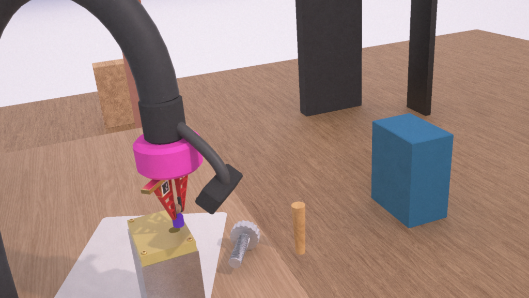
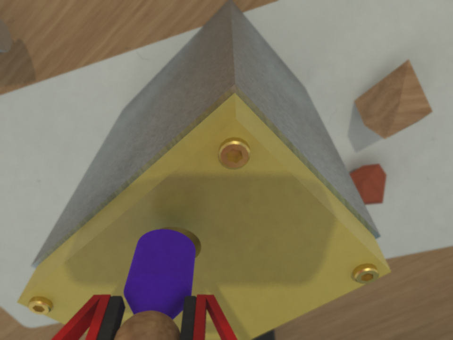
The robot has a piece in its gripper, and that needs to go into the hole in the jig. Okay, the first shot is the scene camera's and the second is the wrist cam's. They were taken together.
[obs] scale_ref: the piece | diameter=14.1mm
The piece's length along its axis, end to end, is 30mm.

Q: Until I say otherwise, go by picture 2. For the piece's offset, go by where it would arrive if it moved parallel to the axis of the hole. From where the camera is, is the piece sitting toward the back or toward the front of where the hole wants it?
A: front
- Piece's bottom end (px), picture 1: [178, 225]
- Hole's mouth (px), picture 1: [174, 229]
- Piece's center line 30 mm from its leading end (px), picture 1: [175, 204]
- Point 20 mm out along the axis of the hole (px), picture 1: [172, 216]
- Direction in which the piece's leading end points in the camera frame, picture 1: [0.07, 0.91, 0.40]
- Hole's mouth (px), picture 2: [174, 246]
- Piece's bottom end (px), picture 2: [166, 248]
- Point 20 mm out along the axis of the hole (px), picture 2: [163, 313]
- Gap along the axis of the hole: 7.6 mm
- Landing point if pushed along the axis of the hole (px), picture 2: [170, 226]
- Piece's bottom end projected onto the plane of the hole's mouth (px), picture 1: [179, 230]

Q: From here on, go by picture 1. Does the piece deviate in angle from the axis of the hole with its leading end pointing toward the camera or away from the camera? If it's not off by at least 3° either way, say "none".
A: none

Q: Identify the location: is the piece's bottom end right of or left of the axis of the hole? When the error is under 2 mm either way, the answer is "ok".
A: Right

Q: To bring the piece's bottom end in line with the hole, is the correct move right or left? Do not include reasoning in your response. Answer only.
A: Left
